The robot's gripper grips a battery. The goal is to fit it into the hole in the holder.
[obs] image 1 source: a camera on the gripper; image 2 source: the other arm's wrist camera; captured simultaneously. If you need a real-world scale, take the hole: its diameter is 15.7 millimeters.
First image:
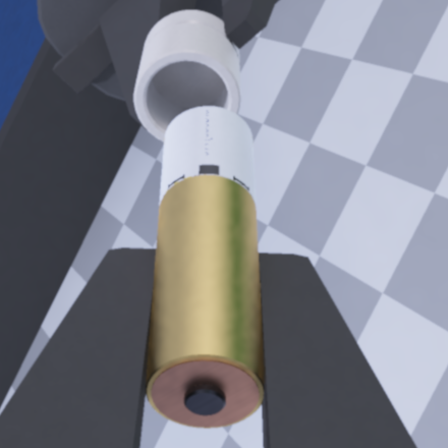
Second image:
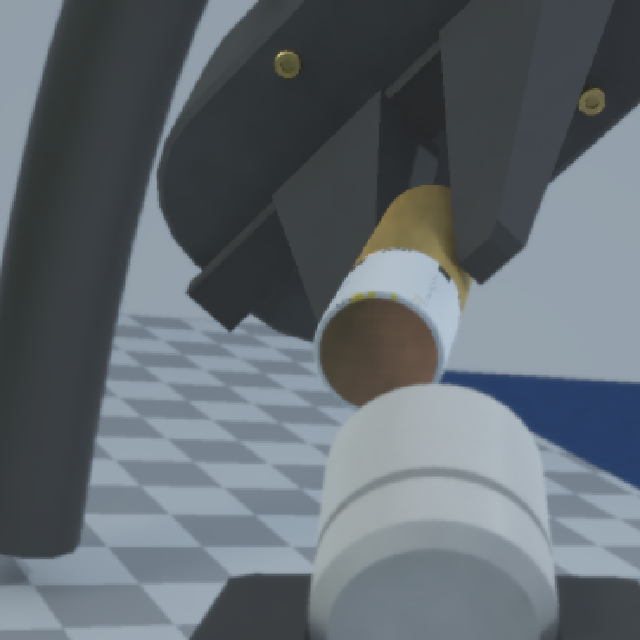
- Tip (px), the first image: [208, 141]
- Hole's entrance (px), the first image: [187, 100]
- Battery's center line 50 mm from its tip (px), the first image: [205, 395]
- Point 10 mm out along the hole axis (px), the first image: [184, 123]
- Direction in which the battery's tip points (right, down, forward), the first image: [0.04, -0.64, 0.77]
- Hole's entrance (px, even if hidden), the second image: [434, 477]
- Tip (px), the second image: [378, 355]
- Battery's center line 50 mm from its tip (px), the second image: [432, 235]
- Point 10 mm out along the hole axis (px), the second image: [434, 424]
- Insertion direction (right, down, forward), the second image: [-0.02, 0.52, -0.85]
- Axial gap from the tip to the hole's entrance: 24.7 mm
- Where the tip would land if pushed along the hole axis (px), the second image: [368, 477]
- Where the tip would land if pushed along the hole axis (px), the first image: [211, 80]

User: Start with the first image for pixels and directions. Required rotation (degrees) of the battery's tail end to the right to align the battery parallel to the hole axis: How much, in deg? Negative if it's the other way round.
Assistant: -1

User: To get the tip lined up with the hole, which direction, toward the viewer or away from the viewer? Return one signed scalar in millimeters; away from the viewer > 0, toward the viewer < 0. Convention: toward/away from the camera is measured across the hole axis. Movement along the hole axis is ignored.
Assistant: +4.4

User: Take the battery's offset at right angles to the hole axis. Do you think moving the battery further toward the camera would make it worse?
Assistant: Yes

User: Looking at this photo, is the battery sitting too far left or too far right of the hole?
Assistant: It's sitting too far right.

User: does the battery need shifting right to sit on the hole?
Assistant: no

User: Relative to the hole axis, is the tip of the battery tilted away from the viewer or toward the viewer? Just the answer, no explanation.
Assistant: Toward

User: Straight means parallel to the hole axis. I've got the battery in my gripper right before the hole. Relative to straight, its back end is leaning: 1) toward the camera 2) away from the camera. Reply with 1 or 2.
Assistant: 2

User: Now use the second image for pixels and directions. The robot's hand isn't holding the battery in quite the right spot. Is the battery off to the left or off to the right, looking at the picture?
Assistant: It's off to the left.
